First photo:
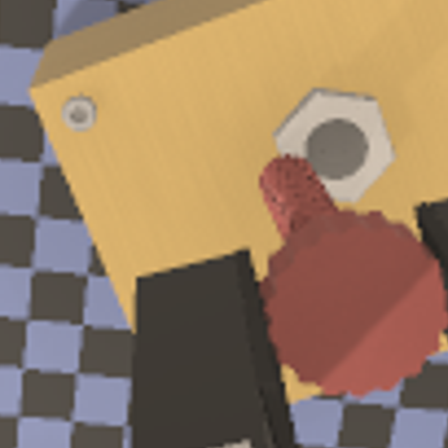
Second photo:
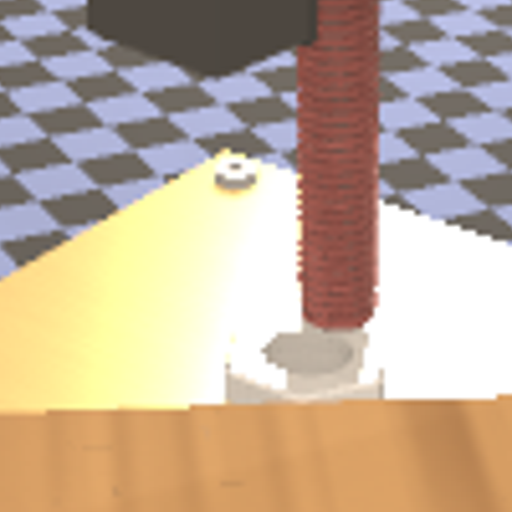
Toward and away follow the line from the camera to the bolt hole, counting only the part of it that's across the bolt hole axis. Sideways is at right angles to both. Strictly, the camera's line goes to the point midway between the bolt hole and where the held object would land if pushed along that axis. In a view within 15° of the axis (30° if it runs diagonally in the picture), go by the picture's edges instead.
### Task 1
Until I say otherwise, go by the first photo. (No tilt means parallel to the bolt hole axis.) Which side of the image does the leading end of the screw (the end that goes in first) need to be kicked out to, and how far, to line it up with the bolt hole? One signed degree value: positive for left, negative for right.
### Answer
-3°

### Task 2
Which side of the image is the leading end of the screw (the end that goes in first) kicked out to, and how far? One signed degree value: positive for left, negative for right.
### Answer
3°

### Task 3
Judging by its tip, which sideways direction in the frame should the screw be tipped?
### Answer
Right

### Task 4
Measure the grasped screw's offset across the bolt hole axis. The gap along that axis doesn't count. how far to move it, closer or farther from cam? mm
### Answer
closer, 1 mm

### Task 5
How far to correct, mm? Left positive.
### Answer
-8 mm

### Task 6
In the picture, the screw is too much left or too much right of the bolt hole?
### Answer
Too much left
